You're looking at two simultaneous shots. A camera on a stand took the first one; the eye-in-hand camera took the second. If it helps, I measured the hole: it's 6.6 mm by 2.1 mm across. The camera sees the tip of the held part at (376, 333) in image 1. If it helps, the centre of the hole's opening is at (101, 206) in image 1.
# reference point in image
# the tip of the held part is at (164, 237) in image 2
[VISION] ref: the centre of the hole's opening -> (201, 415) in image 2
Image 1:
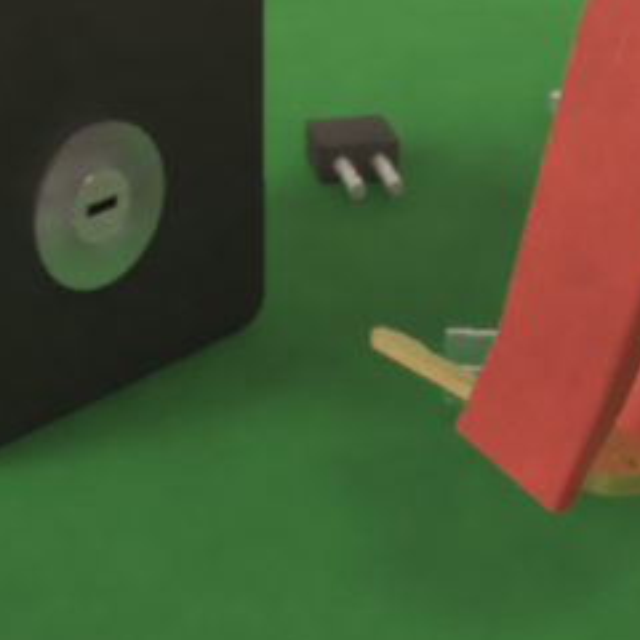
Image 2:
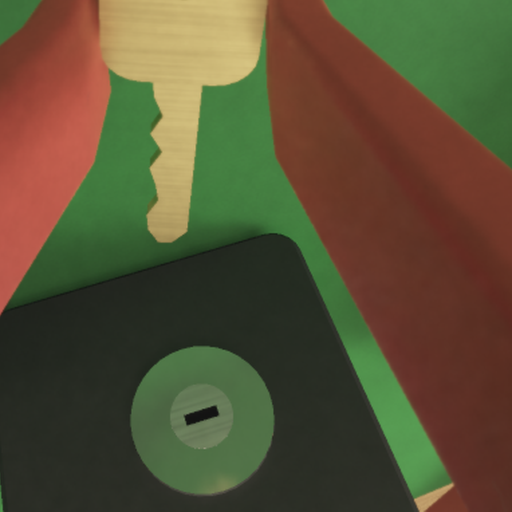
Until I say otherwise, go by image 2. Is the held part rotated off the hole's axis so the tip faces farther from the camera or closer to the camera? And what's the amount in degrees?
closer, 1°
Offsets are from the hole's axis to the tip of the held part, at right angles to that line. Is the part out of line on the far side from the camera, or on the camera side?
On the far side from the camera, 3.1 mm.
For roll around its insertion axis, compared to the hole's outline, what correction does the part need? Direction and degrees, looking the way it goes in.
Counterclockwise 17°
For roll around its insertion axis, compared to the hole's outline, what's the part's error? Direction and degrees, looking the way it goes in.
Clockwise 17°
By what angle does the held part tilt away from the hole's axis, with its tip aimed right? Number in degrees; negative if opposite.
-9
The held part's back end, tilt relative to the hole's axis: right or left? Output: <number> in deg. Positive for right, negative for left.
+9
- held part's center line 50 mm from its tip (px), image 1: (635, 476)
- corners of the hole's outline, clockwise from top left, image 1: (86, 206), (116, 194), (117, 206), (86, 218)
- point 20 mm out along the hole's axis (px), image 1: (190, 241)
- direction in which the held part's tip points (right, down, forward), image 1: [-0.61, -0.31, 0.73]
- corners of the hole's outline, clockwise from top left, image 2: (183, 415), (216, 404), (219, 415), (186, 426)
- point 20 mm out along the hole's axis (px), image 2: (192, 369)
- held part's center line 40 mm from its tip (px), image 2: (180, 34)
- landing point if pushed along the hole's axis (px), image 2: (196, 400)
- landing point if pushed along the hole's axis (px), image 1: (103, 223)
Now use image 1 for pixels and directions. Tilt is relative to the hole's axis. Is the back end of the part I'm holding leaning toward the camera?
Yes.
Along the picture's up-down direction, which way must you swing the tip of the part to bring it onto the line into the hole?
Downward
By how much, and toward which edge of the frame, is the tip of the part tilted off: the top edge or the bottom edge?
5° toward the top edge
